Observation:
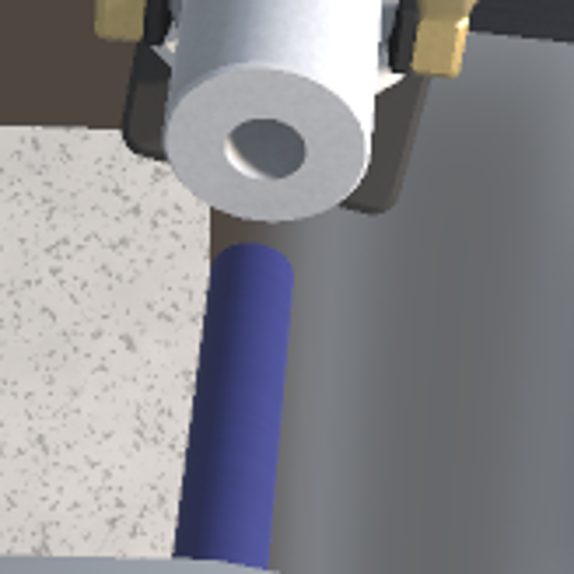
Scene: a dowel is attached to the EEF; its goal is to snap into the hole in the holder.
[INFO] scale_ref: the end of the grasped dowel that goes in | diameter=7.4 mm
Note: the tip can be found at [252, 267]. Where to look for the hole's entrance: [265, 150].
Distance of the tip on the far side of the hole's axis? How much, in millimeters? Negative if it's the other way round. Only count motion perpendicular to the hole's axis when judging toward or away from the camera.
-4
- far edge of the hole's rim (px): [262, 179]
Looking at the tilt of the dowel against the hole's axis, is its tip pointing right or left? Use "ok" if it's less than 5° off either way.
ok
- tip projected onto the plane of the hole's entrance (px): [269, 120]
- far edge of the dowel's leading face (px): [249, 290]
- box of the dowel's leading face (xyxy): [222, 243, 282, 291]
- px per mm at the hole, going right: 10.6
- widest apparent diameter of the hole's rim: 81 px
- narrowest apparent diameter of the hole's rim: 61 px
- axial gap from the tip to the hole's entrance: 17 mm
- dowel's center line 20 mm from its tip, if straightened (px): [230, 462]
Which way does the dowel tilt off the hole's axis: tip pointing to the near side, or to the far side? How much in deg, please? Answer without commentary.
7° to the far side
